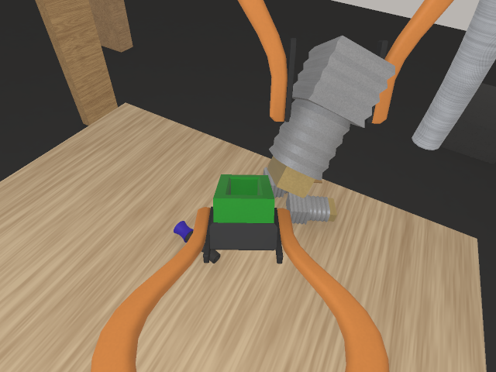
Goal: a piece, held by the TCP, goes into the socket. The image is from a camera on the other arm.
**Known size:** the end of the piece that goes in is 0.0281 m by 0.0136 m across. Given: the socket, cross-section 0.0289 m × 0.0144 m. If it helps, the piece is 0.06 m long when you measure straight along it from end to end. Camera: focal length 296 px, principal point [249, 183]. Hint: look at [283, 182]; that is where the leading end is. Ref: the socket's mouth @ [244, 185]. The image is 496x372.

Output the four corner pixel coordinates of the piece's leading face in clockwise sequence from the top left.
[267, 169], [289, 179], [303, 198], [276, 186]

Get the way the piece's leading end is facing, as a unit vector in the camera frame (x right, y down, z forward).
[-0.43, 0.87, 0.25]

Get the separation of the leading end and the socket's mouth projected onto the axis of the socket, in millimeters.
3.3

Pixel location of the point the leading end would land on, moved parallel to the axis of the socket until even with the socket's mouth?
[283, 189]

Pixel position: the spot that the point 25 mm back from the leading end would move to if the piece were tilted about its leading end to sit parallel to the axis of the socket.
[286, 128]

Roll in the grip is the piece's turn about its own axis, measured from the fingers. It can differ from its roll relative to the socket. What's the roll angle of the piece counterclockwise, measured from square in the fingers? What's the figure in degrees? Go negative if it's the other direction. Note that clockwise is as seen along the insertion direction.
4.7

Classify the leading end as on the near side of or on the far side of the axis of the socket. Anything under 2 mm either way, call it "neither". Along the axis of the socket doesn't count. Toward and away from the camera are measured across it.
Near side

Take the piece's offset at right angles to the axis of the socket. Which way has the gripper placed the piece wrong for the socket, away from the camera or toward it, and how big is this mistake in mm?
Toward the camera, 5.1 mm.

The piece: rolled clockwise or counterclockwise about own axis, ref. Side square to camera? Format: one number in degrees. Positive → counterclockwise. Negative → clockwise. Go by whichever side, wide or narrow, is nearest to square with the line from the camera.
18.5

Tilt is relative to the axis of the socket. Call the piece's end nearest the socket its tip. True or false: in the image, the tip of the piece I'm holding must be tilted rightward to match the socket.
True
